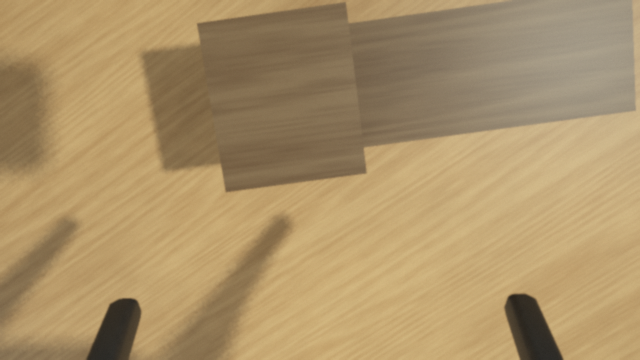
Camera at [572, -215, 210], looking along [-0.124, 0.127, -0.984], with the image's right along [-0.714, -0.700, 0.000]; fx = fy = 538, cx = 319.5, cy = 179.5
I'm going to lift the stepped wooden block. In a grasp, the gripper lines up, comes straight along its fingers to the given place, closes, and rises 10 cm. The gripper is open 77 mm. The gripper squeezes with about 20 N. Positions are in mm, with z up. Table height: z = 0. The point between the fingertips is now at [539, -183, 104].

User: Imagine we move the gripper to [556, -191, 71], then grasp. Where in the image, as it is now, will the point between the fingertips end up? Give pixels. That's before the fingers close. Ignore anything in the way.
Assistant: [299, 192]

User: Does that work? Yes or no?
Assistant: No

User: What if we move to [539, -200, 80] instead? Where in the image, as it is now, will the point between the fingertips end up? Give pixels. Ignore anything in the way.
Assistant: [371, 218]

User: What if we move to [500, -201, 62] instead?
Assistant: [462, 294]
